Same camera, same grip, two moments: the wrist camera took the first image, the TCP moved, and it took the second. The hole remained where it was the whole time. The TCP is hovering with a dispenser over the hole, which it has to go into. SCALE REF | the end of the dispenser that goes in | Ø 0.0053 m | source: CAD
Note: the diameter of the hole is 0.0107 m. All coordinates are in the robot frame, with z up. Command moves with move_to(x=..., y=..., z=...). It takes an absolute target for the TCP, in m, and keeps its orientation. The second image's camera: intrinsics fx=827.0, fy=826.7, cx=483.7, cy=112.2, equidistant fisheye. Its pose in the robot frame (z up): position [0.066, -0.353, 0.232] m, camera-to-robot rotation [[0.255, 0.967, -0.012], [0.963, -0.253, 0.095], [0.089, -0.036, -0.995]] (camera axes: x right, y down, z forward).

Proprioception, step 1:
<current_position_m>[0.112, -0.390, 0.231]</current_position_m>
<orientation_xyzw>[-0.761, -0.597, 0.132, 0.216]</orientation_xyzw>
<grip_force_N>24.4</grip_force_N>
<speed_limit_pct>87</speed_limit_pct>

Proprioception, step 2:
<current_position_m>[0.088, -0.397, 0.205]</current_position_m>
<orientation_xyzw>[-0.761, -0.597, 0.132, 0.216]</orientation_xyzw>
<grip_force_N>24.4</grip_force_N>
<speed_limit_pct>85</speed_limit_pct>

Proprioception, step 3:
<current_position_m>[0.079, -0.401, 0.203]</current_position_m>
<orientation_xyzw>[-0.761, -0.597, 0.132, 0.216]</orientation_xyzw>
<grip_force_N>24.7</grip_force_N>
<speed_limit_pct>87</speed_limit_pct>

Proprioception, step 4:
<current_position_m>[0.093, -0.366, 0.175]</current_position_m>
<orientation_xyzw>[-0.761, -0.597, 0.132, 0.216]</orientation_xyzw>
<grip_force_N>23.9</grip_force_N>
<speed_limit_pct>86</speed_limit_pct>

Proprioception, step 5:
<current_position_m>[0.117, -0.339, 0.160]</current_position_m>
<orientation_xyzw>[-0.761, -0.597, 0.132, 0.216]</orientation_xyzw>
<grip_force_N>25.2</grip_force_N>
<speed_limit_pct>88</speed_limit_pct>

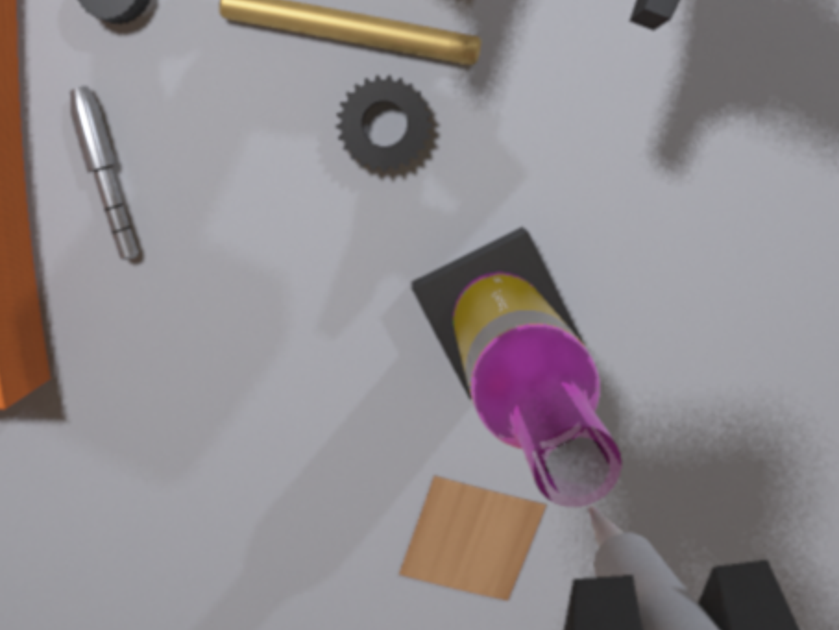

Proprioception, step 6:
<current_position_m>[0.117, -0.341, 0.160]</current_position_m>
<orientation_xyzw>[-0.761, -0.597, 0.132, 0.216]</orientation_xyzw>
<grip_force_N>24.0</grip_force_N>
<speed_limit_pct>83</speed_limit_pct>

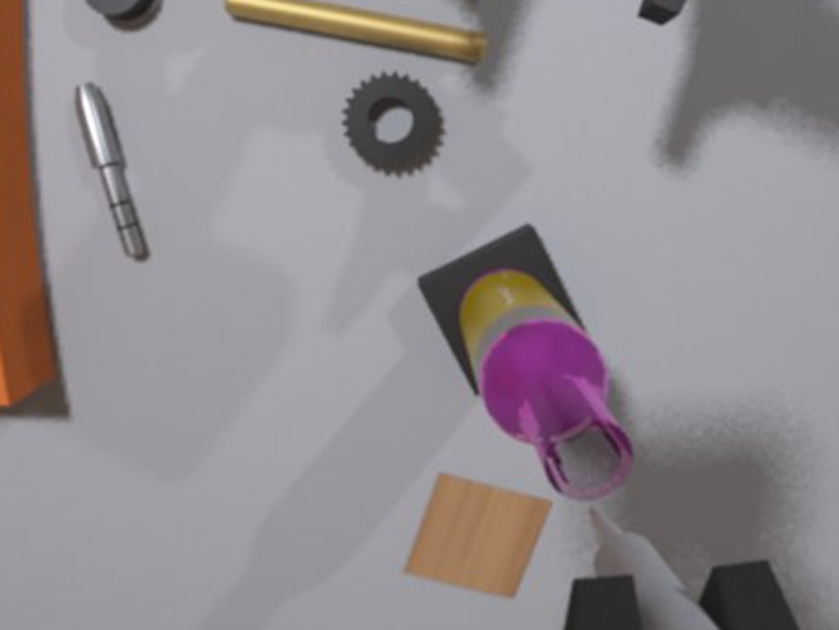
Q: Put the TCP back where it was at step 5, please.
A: move_to(x=0.117, y=-0.339, z=0.160)

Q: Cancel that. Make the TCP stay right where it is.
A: move_to(x=0.117, y=-0.341, z=0.160)
